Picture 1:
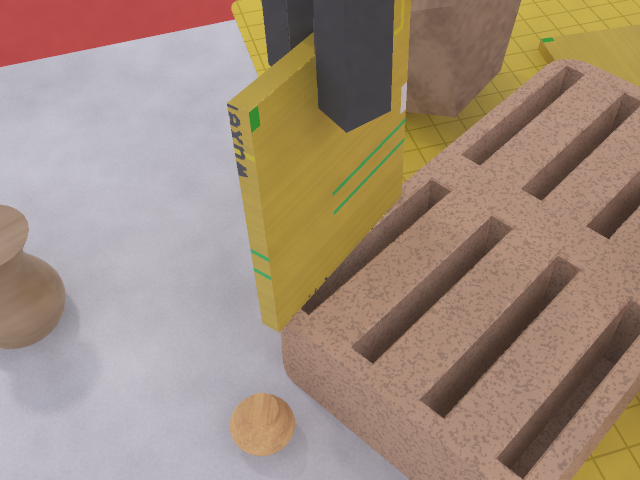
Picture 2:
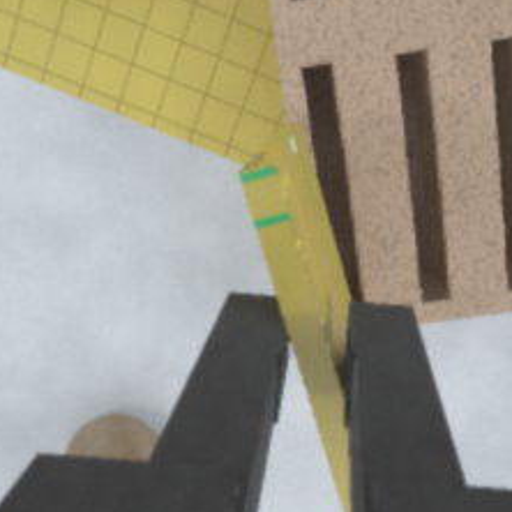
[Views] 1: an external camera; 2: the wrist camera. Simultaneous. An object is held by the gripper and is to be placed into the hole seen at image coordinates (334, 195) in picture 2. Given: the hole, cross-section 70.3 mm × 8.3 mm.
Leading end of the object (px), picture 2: (323, 243)
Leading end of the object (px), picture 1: (336, 255)
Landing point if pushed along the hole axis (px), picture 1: (336, 256)
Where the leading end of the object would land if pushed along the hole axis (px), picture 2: (323, 242)
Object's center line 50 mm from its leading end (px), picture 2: (319, 299)

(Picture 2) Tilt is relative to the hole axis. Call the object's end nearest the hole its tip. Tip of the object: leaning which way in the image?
Right
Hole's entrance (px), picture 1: (374, 240)
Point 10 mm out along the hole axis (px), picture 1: (375, 219)
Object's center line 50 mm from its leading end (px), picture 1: (331, 134)
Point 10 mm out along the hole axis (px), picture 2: (335, 201)
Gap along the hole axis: 0.3 mm

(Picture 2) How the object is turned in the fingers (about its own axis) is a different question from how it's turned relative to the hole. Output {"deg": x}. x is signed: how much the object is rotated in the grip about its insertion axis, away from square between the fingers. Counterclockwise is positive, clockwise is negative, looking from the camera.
{"deg": 20}

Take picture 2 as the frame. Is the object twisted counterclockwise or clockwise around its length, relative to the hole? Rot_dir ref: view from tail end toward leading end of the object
Counterclockwise

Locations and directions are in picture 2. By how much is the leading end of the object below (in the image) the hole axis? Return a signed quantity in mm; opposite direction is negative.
13.6

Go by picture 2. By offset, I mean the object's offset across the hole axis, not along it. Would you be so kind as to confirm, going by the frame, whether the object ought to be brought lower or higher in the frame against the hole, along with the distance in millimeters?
Higher, 13.6 mm
